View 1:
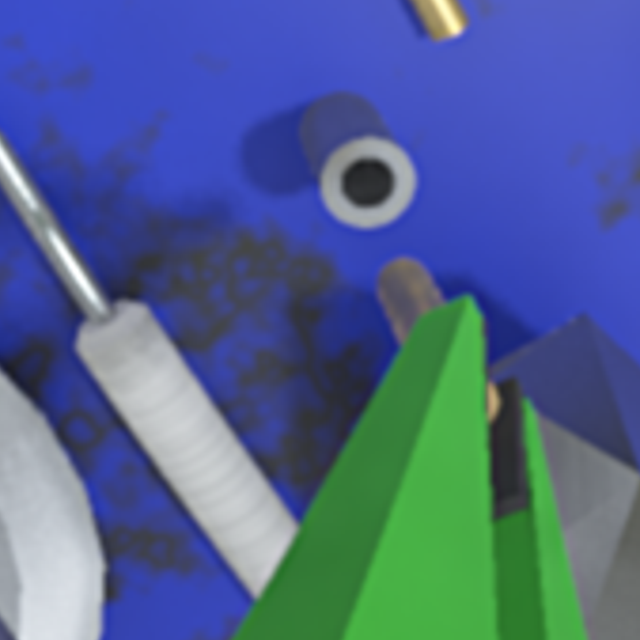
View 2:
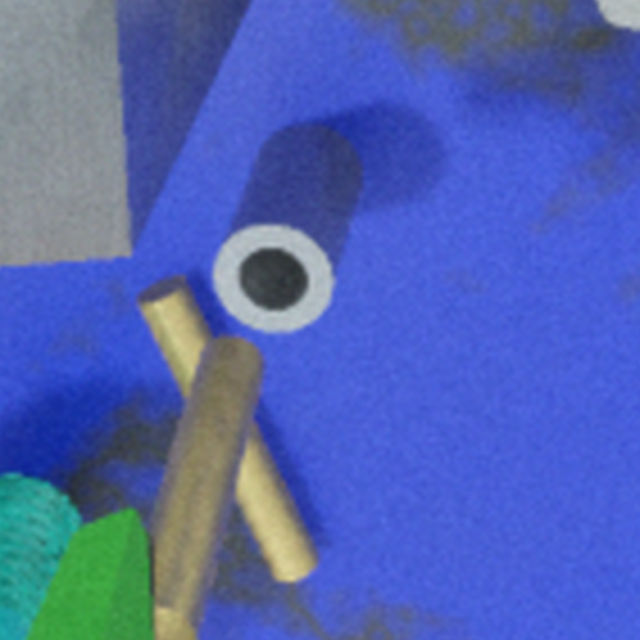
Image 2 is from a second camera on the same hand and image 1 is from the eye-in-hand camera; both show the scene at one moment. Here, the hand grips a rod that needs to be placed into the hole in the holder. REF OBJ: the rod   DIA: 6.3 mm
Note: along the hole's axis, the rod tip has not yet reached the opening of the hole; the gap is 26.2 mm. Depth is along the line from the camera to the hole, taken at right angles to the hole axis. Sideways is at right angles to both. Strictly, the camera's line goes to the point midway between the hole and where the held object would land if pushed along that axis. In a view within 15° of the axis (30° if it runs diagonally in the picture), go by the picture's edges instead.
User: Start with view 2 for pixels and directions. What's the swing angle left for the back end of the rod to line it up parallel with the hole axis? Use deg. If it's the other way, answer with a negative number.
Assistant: 2
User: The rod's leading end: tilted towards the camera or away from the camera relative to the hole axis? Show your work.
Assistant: If it were straight, the rod would be seen about 31° from end-on
It's seen about 34° from end-on
Its back end leans 34 - 31 = 3° away from the camera, so its leading end points towards the camera
Answer: Towards
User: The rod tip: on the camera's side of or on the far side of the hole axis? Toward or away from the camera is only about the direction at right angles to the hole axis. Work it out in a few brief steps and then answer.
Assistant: View 2: leading end at (232, 364), hole at (273, 279)
View 1: leading end at (402, 283), hole at (368, 183)
Let g be the gap along the axis, d the offset away from view 2's camera, and s the offset to the right in view 2
s ≈ -1.1 mm
In view 2 it looks 8.6 mm out along the axis: 0.48 g + 0.88 d = 8.6
In view 1 it looks 12.5 mm out along the axis: 0.33 g - 0.75 d - 0.58 s = 12.5
Solving: g = 26.0 mm, d = -4.4 mm
Answer: Camera's side
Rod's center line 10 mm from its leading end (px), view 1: (415, 309)
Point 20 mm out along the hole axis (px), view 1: (393, 231)
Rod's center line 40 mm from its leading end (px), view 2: (157, 636)
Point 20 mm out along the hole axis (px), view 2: (240, 374)
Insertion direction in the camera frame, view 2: [0.19, -0.53, 0.82]
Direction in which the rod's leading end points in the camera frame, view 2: [0.17, -0.58, 0.79]
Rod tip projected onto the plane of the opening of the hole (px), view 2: (275, 239)
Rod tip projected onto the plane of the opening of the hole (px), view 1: (369, 215)
